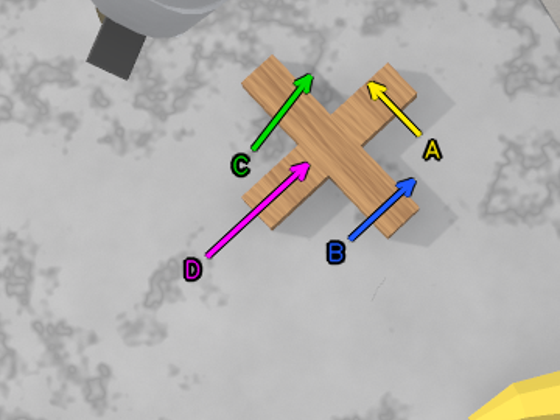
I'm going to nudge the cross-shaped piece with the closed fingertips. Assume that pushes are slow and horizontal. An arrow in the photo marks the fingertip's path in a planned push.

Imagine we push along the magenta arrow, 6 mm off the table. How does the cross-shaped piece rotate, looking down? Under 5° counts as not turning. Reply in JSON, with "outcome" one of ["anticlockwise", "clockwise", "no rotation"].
{"outcome": "no rotation"}
